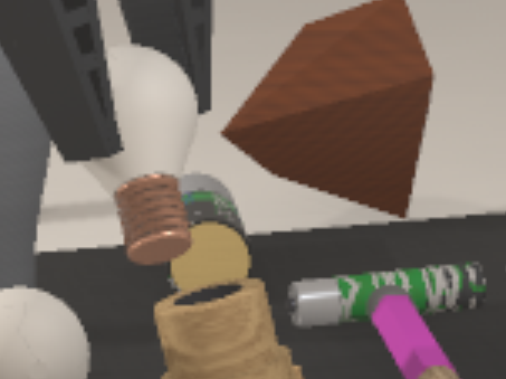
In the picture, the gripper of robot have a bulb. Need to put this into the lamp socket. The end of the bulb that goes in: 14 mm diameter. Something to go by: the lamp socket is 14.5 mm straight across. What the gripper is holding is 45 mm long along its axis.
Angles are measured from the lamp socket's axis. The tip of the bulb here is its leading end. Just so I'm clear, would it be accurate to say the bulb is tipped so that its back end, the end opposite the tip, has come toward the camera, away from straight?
No
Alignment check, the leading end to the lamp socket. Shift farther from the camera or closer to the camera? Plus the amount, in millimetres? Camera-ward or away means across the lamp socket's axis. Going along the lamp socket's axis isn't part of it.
Unclear from this view: probably between 12 mm closer and 3 mm farther. A closer look or another angle would help.
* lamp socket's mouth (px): (207, 294)
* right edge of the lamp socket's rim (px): (242, 286)
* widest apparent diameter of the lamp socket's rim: 72 px
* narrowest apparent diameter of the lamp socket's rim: 14 px
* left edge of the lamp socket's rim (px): (173, 303)
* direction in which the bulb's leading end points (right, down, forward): [0.20, 0.93, -0.30]
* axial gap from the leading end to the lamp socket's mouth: 10 mm
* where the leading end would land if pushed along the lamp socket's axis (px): (171, 297)
